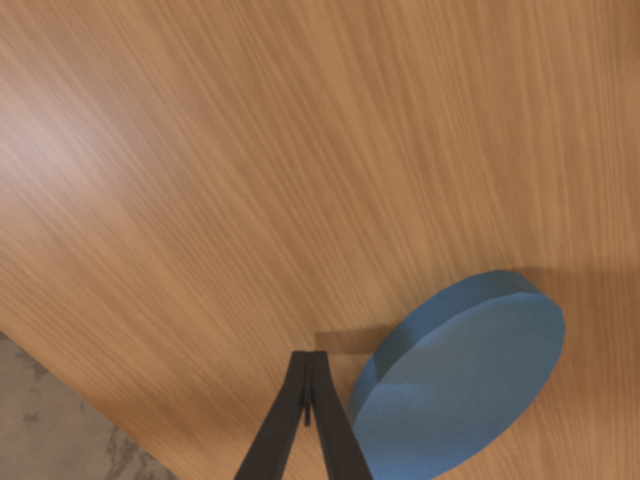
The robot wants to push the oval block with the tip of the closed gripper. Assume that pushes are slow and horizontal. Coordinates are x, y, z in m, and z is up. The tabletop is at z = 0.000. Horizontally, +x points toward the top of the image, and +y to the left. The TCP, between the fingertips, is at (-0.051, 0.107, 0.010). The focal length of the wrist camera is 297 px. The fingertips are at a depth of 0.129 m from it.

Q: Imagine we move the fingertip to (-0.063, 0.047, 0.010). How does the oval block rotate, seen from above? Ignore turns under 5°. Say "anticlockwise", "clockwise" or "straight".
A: clockwise

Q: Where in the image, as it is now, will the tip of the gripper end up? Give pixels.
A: (443, 381)

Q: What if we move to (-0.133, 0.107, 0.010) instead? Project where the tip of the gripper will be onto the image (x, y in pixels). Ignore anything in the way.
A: (311, 469)

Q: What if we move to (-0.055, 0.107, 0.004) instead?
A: (310, 356)
